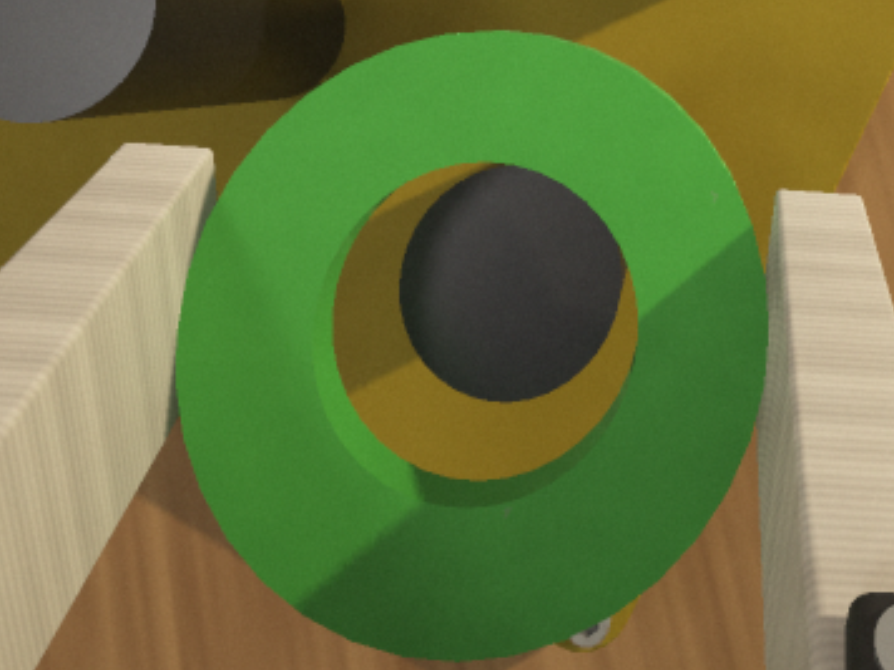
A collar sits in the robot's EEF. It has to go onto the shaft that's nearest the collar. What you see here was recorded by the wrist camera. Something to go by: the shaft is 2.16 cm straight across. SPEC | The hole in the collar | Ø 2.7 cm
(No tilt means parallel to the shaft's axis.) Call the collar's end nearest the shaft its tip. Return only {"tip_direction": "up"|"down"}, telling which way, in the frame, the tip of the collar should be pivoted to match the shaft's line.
{"tip_direction": "down"}

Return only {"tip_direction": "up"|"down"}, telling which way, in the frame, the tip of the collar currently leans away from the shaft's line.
{"tip_direction": "up"}

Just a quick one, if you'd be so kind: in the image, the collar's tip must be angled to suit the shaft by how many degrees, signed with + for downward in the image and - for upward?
+2.6°

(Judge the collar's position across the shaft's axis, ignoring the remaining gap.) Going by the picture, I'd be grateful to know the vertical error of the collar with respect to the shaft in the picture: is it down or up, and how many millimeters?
Down, 0.8 mm

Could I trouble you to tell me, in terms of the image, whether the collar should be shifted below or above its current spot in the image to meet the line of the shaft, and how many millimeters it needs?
Above, 0.8 mm

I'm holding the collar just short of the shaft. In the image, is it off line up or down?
down
